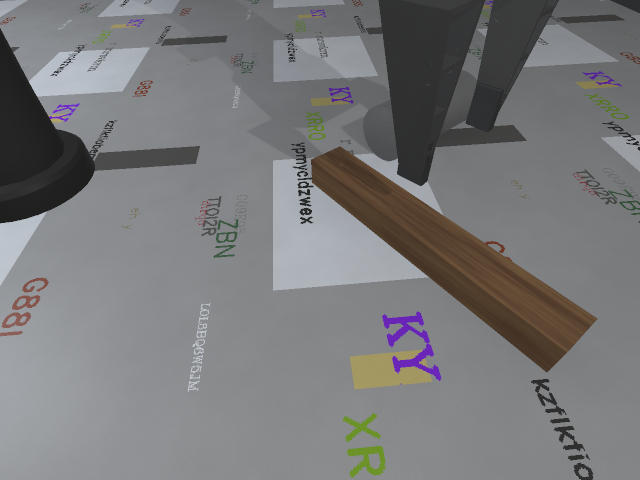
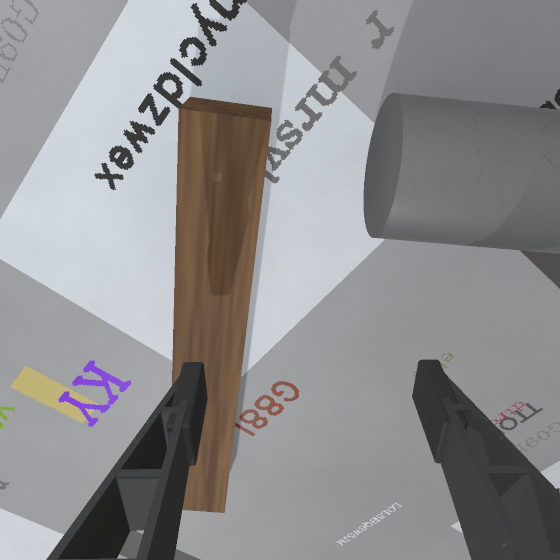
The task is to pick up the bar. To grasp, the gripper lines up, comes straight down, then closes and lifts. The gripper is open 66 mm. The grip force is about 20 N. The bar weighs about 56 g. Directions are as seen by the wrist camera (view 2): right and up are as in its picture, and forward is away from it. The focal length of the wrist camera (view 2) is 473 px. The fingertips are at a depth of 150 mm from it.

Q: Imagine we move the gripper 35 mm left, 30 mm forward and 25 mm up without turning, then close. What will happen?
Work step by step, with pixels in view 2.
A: Open fingertips: (127, 298) and (300, 296)
Their height above the table: 5 mm
Way in: clear.
The fingers overlap it by 15 mm from their tips.
Width at the pads: 27 mm
Once gripped, the pads press on it about 5° from head-on.
Weight: about 56 g
Center of mass: (210, 346), 20 mm horizontally from the middle of where it's gripped
The pads can hold that.
Answer: It's held firmly, and lifts cleanly.

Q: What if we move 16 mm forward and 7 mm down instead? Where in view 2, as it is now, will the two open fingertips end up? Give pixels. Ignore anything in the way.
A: (213, 390) and (401, 388)

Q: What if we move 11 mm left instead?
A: (170, 380) and (379, 378)

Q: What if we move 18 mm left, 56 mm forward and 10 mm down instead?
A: (184, 375) and (336, 374)

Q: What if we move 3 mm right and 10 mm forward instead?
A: (220, 374) and (416, 372)
